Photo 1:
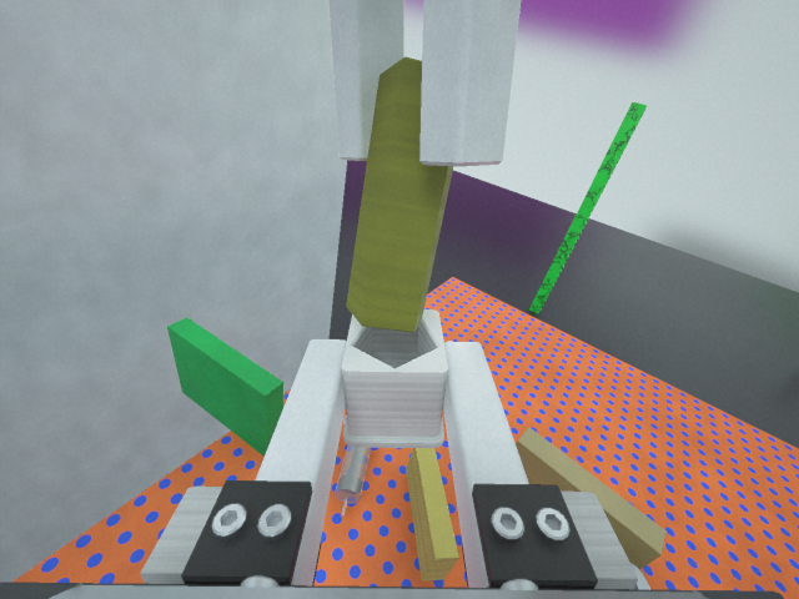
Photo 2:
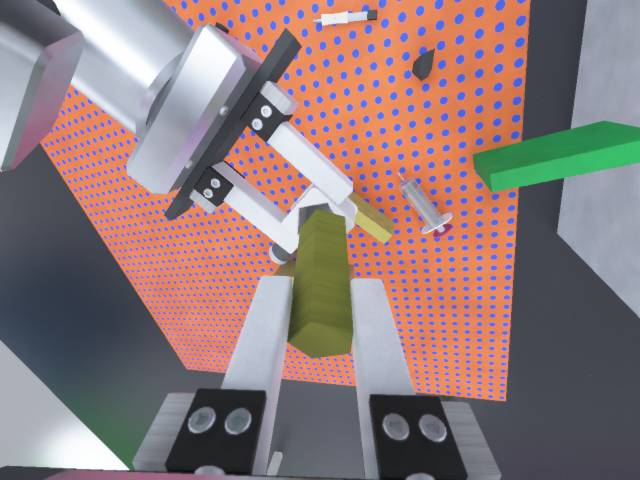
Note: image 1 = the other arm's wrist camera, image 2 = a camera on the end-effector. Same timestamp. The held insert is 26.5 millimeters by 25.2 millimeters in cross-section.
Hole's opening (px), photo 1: [395, 336]
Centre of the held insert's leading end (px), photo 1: [385, 317]
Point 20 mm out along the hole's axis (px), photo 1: [396, 283]
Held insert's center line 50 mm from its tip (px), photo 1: [413, 158]
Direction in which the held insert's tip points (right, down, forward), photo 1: [-0.18, 0.95, 0.26]
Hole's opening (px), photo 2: [317, 224]
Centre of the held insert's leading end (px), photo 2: [324, 227]
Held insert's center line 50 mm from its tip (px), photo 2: [323, 298]
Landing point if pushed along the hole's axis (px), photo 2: [325, 224]
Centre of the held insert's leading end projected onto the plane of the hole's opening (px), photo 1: [385, 330]

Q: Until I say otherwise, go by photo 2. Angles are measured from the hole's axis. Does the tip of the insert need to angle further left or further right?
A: Further right

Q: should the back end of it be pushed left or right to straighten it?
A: left

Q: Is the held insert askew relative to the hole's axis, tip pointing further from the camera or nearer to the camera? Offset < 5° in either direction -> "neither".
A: Nearer

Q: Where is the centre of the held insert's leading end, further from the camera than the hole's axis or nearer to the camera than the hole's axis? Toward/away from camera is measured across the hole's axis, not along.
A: Nearer

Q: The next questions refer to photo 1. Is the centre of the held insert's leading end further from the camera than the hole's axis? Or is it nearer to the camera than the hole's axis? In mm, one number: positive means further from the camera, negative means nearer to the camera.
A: 3.6

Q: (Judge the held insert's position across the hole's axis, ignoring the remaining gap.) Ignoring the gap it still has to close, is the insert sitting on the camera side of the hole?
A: No

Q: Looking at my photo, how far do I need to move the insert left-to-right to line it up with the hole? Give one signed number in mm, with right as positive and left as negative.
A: +3.4 mm

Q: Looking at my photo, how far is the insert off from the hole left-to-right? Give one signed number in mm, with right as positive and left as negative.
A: -3.4 mm
